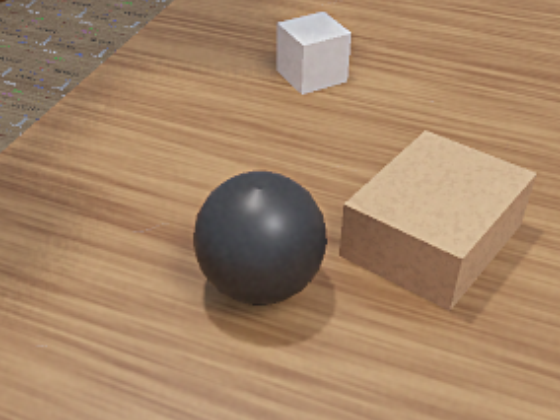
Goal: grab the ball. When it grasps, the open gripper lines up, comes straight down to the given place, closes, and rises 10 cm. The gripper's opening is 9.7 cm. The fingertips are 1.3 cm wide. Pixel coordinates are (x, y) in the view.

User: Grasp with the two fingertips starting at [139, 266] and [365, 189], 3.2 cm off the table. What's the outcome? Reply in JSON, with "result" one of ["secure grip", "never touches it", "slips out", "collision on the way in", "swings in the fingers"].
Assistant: {"result": "secure grip"}
